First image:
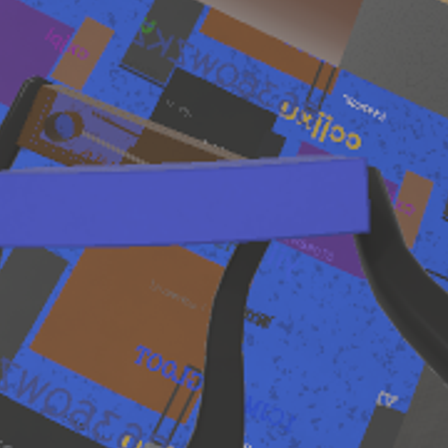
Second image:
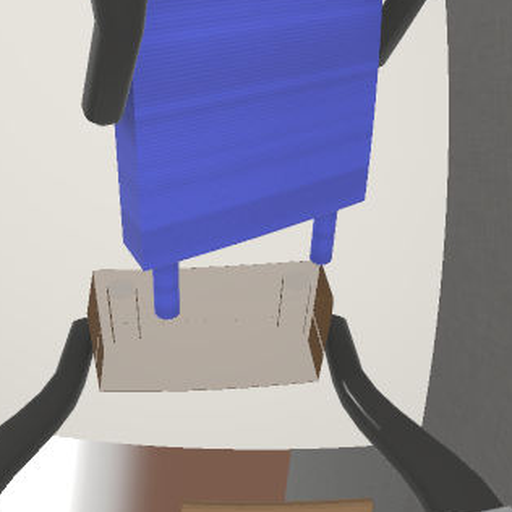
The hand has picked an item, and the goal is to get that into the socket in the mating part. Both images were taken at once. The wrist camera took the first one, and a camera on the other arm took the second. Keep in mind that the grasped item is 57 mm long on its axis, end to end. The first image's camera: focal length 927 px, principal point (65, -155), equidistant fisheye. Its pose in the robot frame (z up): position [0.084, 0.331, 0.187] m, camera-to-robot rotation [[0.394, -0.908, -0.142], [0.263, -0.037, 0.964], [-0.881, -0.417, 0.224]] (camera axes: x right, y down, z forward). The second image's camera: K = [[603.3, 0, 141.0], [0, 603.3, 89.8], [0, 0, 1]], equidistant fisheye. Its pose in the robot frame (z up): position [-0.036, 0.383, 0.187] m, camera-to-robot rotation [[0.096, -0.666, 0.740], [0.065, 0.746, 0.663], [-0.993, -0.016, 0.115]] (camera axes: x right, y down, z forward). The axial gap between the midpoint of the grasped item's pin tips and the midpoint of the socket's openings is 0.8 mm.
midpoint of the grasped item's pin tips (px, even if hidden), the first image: (176, 186)
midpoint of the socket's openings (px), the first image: (143, 162)
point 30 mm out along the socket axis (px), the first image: (129, 179)
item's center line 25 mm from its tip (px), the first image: (177, 193)
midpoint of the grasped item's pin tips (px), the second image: (248, 286)
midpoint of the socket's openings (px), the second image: (210, 286)
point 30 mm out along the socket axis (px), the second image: (210, 140)
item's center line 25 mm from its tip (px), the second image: (254, 161)
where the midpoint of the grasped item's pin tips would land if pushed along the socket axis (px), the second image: (248, 290)
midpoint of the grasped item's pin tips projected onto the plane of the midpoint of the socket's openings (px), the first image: (176, 185)
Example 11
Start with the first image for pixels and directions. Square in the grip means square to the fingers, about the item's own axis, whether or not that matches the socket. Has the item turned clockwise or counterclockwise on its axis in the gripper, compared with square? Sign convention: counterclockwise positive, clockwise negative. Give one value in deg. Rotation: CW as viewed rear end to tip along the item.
0
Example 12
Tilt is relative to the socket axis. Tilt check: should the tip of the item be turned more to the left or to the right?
right
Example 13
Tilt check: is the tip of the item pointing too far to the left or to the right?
left
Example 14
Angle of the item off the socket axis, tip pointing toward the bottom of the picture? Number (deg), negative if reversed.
4
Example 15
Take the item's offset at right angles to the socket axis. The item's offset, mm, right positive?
5.7 mm
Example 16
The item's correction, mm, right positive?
-5.7 mm
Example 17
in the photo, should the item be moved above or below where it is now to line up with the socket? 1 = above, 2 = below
1
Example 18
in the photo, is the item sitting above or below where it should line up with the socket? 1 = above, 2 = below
2
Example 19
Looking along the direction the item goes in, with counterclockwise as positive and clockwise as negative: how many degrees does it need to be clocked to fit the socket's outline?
-24°
